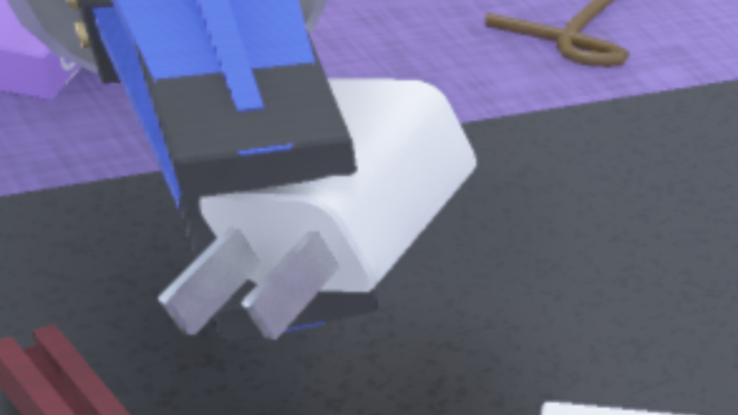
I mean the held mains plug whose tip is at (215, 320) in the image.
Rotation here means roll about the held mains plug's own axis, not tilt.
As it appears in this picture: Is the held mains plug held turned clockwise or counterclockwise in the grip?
counterclockwise

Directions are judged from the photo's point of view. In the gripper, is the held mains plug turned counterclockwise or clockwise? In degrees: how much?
counterclockwise, 22 degrees

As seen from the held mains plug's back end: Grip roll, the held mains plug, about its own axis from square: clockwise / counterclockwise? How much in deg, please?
clockwise, 22 degrees
